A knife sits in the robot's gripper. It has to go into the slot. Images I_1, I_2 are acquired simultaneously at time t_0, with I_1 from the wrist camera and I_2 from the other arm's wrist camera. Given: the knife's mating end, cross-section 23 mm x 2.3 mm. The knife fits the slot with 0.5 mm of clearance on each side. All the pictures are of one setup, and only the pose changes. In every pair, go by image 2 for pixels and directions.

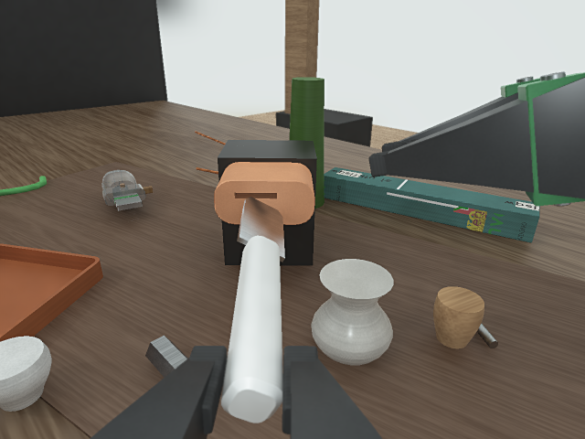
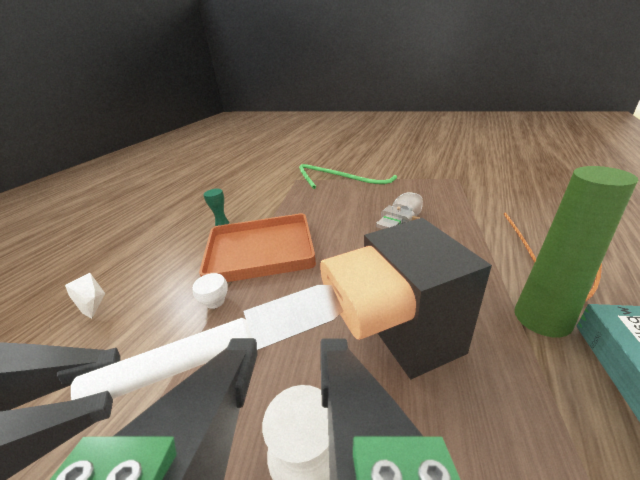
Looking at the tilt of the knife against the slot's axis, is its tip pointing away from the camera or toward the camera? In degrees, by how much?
2° away

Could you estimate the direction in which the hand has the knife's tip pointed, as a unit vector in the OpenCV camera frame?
[0.91, -0.28, 0.30]

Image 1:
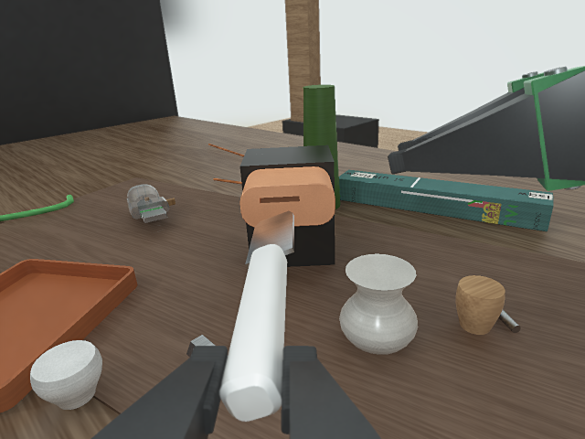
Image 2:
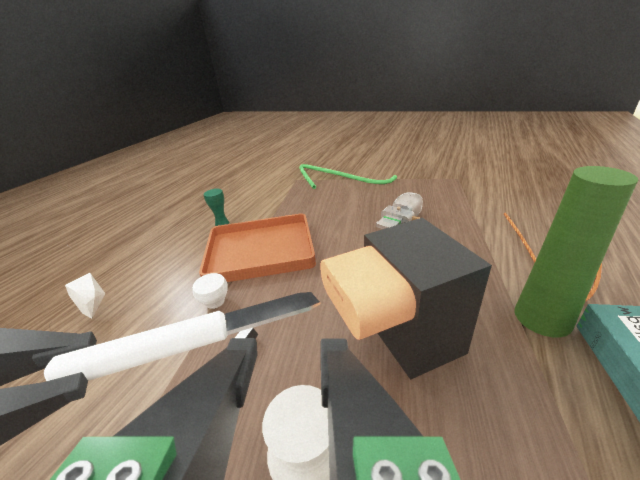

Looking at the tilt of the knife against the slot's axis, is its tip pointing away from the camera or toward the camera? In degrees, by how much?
2° away

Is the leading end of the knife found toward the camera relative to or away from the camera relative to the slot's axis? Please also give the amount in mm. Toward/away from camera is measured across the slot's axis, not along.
6 mm away

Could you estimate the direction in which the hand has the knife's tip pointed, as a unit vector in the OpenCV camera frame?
[0.93, -0.22, 0.29]
